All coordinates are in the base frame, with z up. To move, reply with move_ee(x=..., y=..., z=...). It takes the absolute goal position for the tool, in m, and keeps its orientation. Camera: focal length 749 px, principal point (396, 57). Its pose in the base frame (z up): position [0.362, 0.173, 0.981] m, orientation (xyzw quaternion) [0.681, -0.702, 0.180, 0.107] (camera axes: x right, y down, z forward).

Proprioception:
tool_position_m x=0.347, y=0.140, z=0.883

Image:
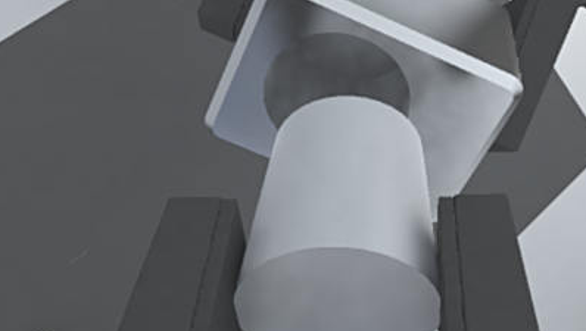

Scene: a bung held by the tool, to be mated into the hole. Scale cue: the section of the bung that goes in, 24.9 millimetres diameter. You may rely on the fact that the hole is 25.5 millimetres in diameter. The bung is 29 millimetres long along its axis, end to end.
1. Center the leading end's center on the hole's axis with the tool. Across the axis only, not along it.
move_ee(x=0.349, y=0.143, z=0.882)
